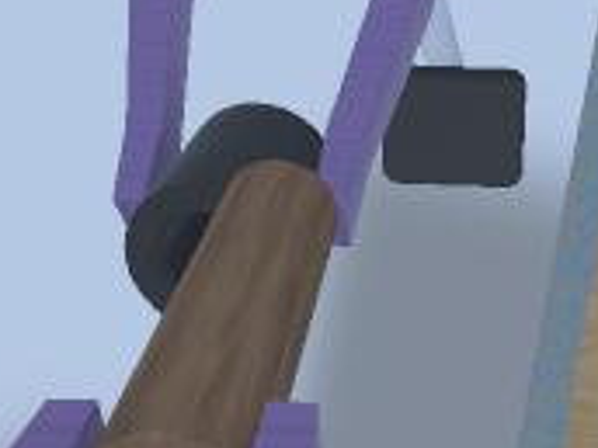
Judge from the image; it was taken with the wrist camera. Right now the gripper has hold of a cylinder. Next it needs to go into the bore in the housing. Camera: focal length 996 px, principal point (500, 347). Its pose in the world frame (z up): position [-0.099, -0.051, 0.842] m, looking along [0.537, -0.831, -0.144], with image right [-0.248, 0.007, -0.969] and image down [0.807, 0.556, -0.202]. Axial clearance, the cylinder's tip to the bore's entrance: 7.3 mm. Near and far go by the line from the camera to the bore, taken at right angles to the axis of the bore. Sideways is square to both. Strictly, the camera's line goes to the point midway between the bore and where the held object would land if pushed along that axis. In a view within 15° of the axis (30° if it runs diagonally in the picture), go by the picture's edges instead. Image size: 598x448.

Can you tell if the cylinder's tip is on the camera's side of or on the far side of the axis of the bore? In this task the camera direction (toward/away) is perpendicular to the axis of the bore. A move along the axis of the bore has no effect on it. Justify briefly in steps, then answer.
Tip at (283, 208), bore at (213, 263)
Gap along the axis ≈ 7.3 mm
Pushed straight in, it lands at (291, 192)
Its miss has a component of 99.1 px towards the camera
Scale that way ≈ 4.2 px/mm
Offset = 99.1 / 4.2 = 23.6 mm
Answer: Camera's side
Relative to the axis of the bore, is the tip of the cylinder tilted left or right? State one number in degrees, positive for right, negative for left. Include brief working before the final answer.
Tip at (283, 208)
50 mm back along its center line: (226, 354)
If it were straight, that would be at (213, 349)
The difference has a component of 14.4 px right
At about 6.76 px/mm, that's 14.4 / 6.76 = 2.1 mm
Its rear end leans asin(2.1 / 50) = 2° that way, so its tip points left
Answer: -2
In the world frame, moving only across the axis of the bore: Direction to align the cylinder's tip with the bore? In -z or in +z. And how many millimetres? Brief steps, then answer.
Move right ≈ -6.8 mm, along [0.30, 0.04, -0.95]
Move away from the camera ≈ 23.6 mm, along [0.95, -0.01, 0.30]
z: -6.8 × -0.95 + 23.6 × 0.3 = 13.5 mm
Answer: +z, 13.5 mm
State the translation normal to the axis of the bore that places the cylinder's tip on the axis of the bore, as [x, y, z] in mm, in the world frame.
[20.5, -0.5, 13.6]
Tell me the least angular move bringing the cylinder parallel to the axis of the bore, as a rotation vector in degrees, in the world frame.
[2, 0, 1]
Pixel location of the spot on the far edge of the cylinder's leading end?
(264, 242)
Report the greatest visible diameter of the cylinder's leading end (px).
95 px
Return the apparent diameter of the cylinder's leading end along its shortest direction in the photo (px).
80 px
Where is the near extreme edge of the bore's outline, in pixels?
(235, 223)
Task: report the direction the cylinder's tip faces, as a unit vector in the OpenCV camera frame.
[-0.01, -0.56, 0.83]
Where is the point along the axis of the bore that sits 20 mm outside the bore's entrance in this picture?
(185, 313)
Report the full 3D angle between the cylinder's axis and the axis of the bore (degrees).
2 deg
